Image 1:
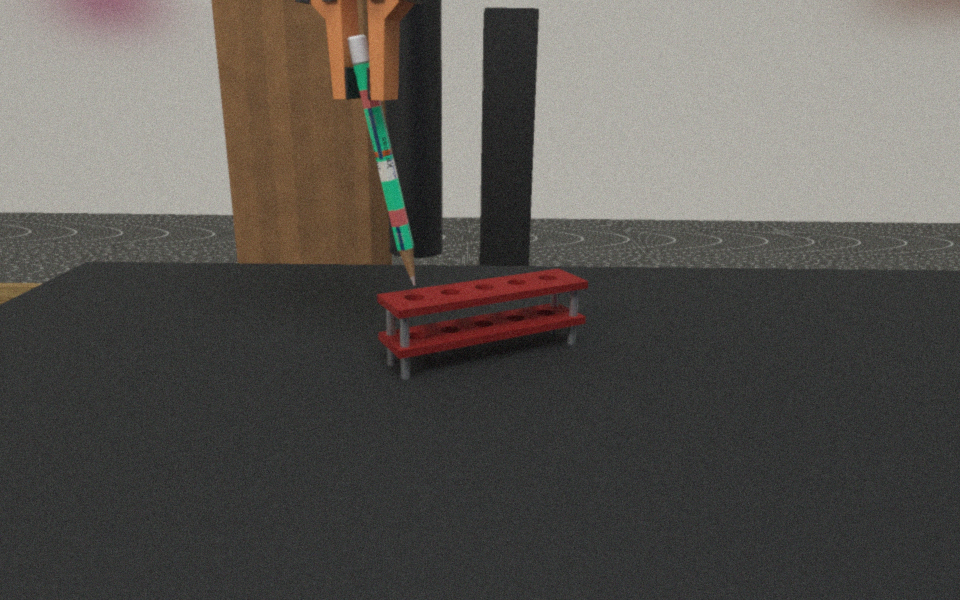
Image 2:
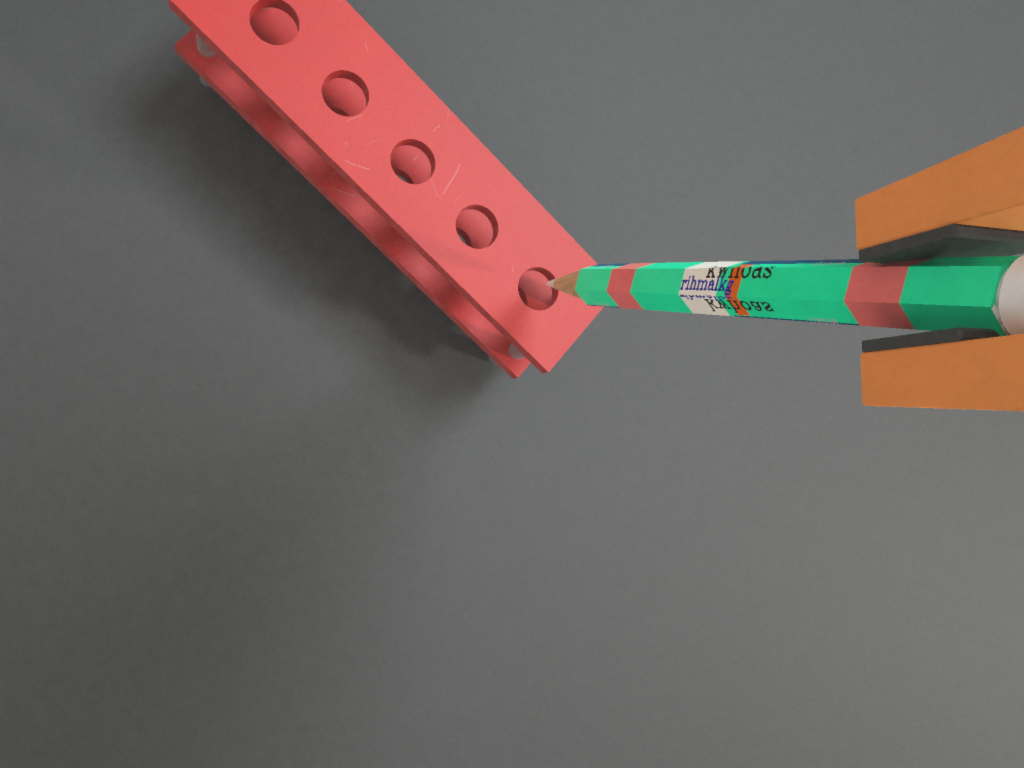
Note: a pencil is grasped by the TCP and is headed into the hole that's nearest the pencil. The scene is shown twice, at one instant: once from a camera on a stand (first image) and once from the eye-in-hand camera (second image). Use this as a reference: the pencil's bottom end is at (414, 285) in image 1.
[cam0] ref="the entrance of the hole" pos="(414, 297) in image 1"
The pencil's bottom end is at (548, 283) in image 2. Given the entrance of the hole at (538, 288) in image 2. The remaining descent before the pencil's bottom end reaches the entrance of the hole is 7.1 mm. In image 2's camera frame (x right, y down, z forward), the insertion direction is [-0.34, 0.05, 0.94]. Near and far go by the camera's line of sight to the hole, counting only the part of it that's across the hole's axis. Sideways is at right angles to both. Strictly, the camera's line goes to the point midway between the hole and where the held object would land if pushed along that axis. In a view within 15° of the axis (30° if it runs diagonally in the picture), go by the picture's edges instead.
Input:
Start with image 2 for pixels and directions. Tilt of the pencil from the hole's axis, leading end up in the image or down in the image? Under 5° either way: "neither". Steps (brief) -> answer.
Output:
Leading end at (548, 283)
50 mm back along its center line: (669, 286)
If it were straight, that would be at (649, 237)
The difference has a component of 53.3 px down in the image
At about 5.25 px/mm, that's 53.3 / 5.25 = 10.2 mm
Its tail end leans asin(10.2 / 50) = 12° that way, so its leading end points up in the image
So: Up

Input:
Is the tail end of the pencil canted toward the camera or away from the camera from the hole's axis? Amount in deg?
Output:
0°
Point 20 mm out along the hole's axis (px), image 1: (413, 262)
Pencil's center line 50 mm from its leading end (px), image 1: (393, 196)
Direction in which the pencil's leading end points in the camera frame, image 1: [0.19, 0.92, 0.34]
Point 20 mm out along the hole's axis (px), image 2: (570, 274)
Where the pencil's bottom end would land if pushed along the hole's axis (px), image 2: (537, 288)
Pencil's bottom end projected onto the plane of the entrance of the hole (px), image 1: (414, 297)
